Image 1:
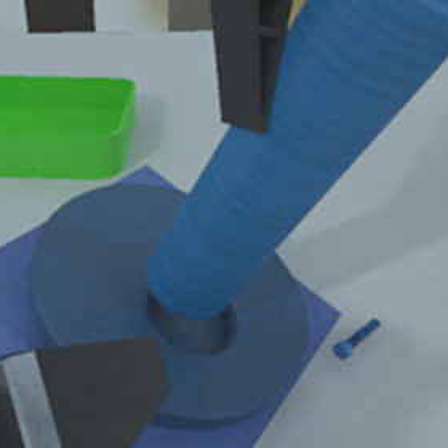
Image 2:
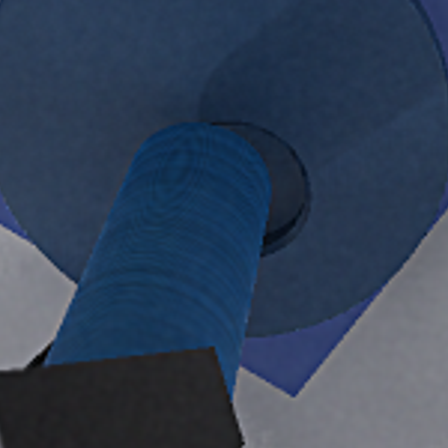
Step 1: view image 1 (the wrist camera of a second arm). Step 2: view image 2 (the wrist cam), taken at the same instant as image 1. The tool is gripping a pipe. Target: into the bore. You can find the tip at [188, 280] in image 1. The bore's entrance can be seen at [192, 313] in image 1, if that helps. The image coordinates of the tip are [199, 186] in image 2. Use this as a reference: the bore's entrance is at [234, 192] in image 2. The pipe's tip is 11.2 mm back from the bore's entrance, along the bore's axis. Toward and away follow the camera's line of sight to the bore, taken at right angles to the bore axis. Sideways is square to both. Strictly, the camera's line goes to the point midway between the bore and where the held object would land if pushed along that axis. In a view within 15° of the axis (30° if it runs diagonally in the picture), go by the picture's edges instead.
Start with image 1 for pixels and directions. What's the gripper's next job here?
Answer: Swing the pipe's tail end 4.7° left and 4.5° farther from the camera, pivoting on its tip. Shift the pipe 8.7 mm right and 4.3 mm closer to the camera. Then guide it straight in.
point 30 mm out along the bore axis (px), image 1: [220, 268]
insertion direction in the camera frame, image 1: [-0.31, 0.65, 0.69]
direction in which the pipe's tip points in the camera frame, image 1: [-0.35, 0.56, 0.75]
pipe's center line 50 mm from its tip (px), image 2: [162, 307]
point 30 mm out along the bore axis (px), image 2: [211, 246]
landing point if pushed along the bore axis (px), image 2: [208, 168]
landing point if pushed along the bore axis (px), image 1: [178, 296]

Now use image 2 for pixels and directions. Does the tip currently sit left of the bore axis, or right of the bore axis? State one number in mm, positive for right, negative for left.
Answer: -9.1

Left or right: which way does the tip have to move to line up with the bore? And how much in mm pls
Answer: right, 9.1 mm
